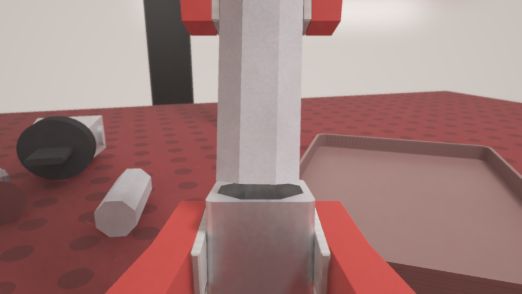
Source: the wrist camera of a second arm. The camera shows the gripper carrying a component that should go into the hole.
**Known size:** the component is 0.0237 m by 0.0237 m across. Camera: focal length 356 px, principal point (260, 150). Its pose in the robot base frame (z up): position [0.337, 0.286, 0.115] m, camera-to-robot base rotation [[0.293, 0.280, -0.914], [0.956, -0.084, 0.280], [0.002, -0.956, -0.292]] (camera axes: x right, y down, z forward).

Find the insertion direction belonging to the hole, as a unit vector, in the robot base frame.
[0.17, -0.05, -0.98]

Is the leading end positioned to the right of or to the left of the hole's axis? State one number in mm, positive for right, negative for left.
-0.8

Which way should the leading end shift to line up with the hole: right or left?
right

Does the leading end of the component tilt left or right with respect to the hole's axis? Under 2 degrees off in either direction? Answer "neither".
neither

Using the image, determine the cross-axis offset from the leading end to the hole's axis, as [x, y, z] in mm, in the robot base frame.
[1.9, 0.3, 0.3]

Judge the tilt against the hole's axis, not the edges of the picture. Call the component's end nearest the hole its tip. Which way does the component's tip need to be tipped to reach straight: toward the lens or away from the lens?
Away from the lens, by 6°.

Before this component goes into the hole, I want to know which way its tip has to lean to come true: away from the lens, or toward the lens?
Away from the lens

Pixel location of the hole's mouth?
(260, 189)

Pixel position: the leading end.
(257, 180)

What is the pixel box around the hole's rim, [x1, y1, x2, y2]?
[217, 181, 303, 199]

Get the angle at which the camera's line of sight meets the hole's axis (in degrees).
77 degrees

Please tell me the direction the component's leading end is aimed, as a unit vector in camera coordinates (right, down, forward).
[-0.02, 1.00, 0.01]

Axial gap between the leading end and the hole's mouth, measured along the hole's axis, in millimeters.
2.4 mm

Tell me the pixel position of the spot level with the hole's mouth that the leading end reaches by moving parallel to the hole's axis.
(257, 187)

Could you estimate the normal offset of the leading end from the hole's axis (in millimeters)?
2.0 mm
